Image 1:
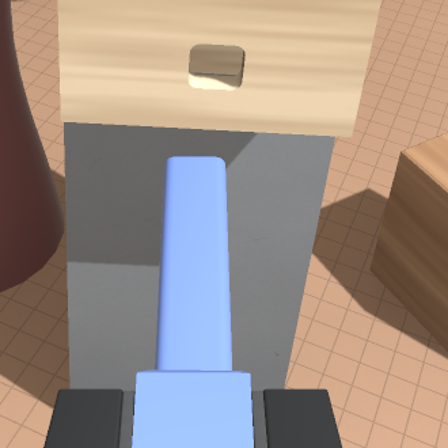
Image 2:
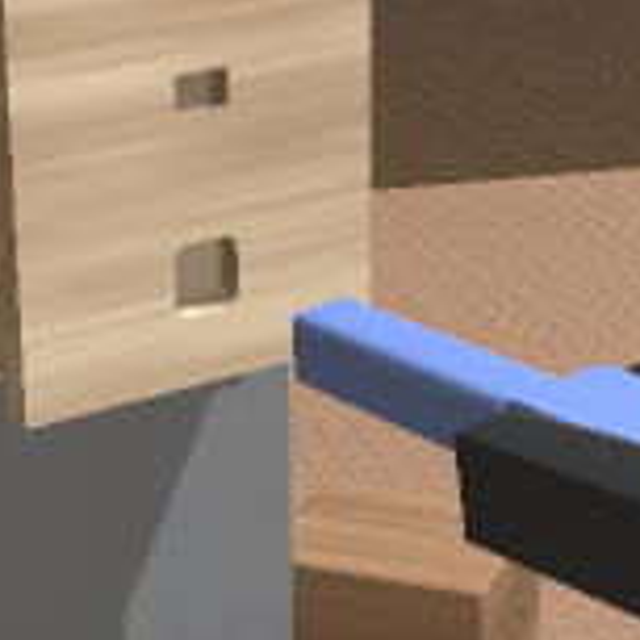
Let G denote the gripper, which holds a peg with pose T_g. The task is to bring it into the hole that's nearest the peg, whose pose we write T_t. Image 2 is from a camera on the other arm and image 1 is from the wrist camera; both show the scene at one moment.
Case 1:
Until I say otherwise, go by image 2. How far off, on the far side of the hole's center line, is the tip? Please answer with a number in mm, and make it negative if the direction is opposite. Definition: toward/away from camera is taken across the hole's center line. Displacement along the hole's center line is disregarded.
-2.9
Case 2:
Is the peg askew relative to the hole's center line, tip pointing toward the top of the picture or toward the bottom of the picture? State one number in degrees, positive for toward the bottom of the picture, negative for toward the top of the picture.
0.0
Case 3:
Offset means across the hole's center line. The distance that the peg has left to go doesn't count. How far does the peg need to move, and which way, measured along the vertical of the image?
1.5 mm toward the top
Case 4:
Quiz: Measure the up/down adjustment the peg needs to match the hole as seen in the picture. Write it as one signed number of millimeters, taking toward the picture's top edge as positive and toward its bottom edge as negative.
+1.5 mm
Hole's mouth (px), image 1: [216, 67]
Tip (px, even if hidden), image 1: [194, 176]
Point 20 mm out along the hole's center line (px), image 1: [218, 152]
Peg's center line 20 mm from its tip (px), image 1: [194, 295]
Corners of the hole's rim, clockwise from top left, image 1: [190, 43], [246, 46], [241, 90], [187, 87]
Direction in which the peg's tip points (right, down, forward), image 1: [0.01, -0.58, 0.81]
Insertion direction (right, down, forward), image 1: [0.01, -0.58, 0.81]
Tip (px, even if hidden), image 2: [321, 339]
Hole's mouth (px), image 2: [206, 276]
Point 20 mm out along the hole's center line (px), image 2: [315, 321]
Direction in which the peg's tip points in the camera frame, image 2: [-0.48, -0.24, 0.85]
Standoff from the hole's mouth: 25.3 mm
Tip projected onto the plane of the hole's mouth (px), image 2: [182, 280]
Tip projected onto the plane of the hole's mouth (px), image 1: [195, 65]
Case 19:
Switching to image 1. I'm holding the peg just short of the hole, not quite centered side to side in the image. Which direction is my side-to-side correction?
Rightward.
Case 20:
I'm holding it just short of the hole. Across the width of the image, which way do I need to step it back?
To the right.
